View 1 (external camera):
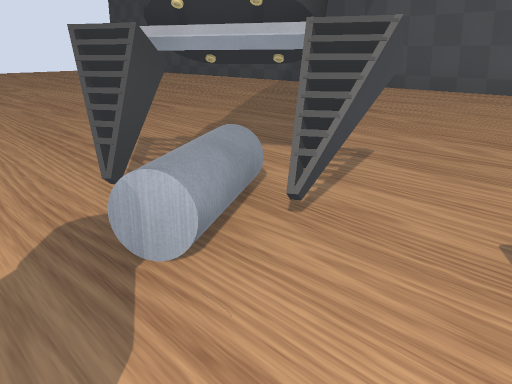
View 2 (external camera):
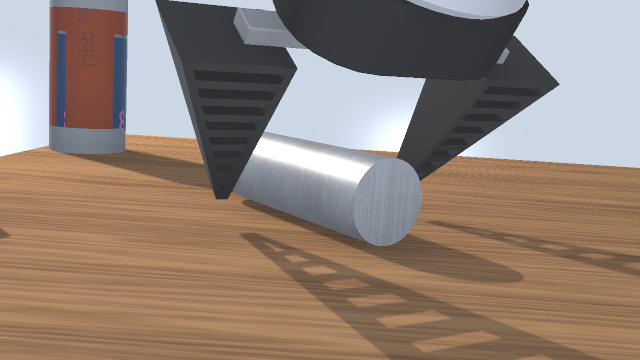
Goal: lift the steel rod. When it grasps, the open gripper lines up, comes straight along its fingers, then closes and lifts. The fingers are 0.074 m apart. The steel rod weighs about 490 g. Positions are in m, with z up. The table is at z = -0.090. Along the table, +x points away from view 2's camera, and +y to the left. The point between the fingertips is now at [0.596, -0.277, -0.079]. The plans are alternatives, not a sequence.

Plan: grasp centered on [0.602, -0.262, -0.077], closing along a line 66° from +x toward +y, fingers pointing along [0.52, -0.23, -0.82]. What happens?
A finger hits the steel rod on the way in.

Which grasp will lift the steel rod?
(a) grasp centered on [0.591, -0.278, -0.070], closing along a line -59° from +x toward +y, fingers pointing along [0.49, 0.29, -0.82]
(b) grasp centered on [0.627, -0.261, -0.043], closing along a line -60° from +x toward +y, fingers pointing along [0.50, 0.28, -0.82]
(a)

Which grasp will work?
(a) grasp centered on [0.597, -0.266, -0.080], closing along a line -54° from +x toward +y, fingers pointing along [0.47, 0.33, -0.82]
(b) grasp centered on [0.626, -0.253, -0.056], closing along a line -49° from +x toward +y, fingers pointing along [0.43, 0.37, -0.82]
(a)

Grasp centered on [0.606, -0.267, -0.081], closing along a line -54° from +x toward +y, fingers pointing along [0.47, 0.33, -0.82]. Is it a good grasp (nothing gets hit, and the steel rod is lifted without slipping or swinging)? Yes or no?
Yes

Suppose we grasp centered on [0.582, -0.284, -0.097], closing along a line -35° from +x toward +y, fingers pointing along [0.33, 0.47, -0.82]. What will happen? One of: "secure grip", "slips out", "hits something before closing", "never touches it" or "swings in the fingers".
hits something before closing

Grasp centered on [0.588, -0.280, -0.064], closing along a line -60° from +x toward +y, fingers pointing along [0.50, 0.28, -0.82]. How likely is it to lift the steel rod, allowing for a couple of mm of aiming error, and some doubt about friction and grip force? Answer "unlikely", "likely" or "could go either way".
could go either way
